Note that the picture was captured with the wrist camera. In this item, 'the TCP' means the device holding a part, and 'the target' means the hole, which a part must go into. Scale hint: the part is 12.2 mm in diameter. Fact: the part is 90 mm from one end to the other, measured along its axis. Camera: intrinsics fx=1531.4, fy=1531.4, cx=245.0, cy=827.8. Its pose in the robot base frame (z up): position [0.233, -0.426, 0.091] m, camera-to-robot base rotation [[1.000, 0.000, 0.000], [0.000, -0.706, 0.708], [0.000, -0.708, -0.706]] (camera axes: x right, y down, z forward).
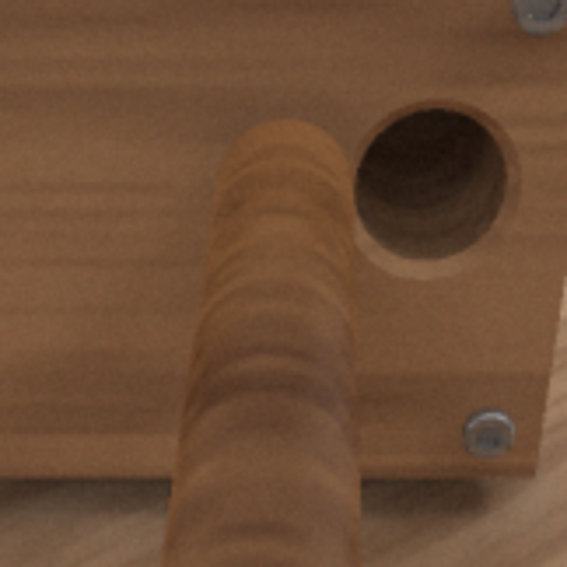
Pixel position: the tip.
(285, 190)

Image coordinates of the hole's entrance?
(431, 193)

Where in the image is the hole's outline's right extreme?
(508, 179)

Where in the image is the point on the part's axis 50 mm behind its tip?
(266, 488)

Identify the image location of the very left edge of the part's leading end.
(218, 201)

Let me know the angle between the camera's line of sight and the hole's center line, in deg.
23°

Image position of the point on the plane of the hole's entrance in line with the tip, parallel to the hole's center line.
(284, 184)

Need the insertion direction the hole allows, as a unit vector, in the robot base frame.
[0.00, 1.00, 0.00]

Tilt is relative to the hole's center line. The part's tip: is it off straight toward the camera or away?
Away, by 2°.

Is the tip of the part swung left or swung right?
It's swung right.

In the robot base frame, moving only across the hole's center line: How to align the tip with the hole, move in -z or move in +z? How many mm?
-z, 0.8 mm

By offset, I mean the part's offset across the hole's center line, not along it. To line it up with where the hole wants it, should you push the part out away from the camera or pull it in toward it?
Push out

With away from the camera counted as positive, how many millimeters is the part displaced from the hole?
-3.1 mm

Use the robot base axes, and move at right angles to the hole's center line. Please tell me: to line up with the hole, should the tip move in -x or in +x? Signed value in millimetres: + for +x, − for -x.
+13.2

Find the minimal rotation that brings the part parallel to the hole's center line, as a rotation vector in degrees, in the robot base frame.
[1, 0, 2]

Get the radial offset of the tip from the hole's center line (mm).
13.2 mm
